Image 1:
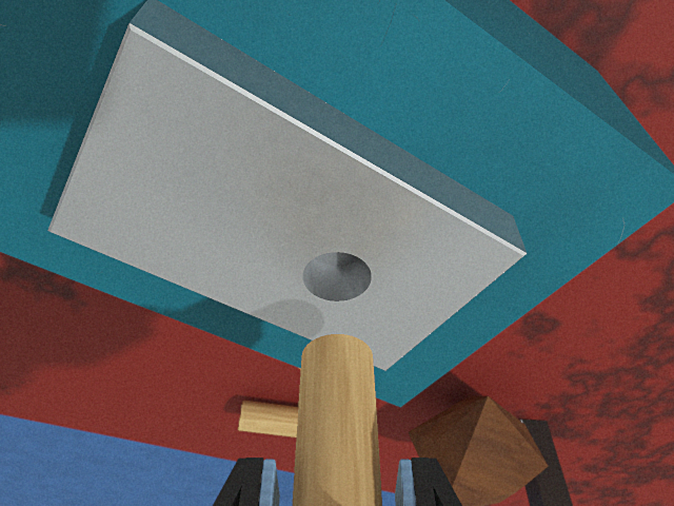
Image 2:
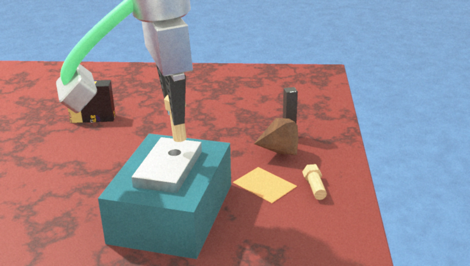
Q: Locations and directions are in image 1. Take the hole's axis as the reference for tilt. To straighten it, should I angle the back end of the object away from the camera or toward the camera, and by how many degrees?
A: Away from the camera, 3 degrees
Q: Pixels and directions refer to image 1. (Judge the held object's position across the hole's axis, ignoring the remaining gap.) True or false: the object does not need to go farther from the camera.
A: True
